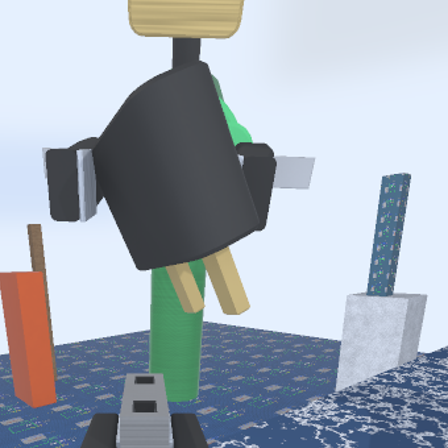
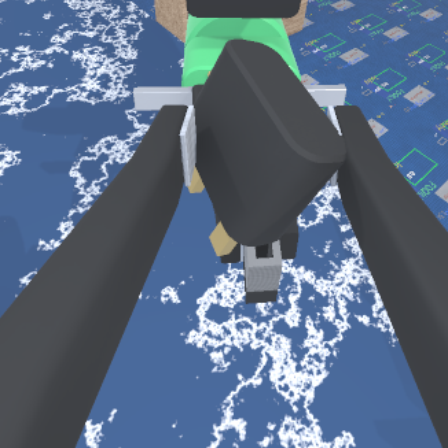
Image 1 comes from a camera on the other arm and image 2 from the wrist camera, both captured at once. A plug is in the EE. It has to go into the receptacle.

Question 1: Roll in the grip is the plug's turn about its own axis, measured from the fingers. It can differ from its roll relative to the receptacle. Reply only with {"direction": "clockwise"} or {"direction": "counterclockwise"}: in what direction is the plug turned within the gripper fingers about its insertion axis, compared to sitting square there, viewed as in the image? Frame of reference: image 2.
{"direction": "counterclockwise"}
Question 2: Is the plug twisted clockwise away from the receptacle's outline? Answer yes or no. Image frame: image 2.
No
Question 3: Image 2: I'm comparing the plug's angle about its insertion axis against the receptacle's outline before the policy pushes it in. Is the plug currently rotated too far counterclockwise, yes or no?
Yes.
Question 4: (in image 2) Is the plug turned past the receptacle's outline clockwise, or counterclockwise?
counterclockwise
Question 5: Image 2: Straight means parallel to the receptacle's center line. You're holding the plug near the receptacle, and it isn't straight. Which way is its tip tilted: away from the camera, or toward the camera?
toward
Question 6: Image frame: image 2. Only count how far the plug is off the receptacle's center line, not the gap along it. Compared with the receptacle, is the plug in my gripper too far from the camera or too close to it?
It's too close to the camera.
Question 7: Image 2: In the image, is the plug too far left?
Yes
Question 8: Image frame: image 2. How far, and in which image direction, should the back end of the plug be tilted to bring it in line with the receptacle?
24.5° to the left
